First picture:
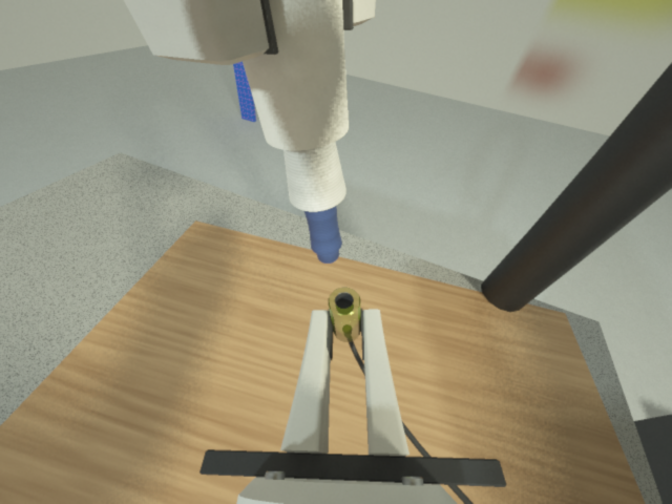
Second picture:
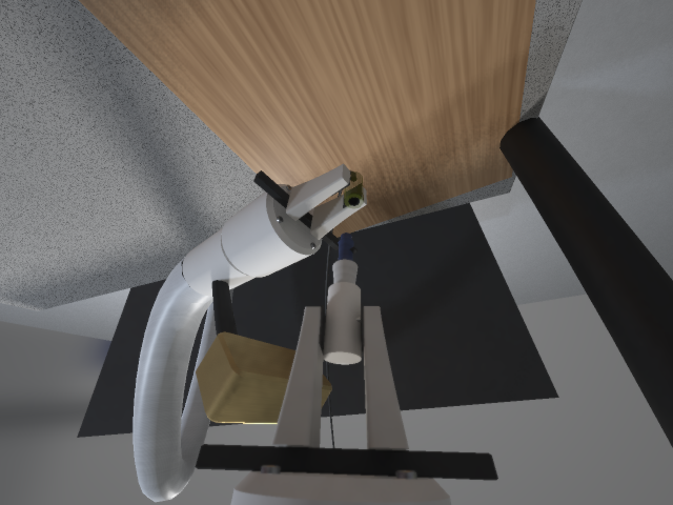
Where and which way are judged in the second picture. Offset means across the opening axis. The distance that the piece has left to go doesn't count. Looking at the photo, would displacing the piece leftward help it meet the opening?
No
